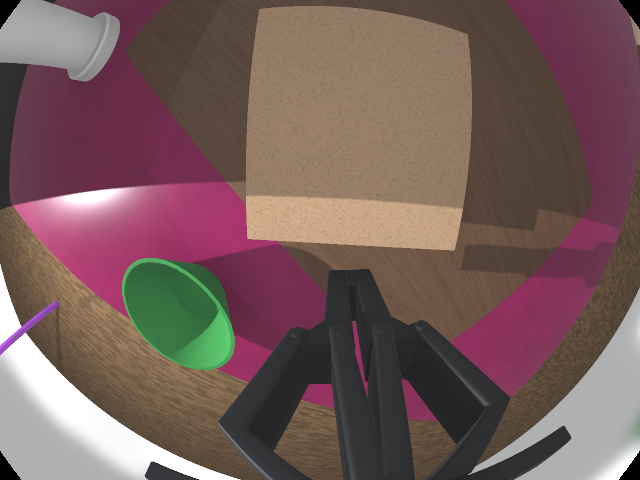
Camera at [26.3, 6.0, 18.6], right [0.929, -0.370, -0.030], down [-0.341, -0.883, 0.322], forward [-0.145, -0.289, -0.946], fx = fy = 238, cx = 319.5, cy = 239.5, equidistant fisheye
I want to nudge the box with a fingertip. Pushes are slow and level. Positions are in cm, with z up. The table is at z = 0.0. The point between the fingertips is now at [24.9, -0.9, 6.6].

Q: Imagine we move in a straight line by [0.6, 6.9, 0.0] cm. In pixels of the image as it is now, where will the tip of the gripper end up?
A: [313, 168]

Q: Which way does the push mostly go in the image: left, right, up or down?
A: up

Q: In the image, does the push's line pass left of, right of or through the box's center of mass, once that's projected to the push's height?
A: Left of it

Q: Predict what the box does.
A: It slides, and turns clockwise by about 15° (seen from above).

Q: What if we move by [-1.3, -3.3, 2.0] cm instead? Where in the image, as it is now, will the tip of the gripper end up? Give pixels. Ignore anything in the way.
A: [347, 355]

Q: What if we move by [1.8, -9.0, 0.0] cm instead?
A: [406, 369]

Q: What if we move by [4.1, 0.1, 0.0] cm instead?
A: [415, 262]

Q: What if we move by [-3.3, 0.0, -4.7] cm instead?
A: [303, 270]

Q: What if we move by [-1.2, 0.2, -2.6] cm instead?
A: [327, 271]

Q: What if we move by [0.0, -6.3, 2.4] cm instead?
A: [381, 382]

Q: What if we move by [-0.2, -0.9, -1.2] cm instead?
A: [348, 290]

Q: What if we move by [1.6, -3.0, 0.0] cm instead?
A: [388, 316]
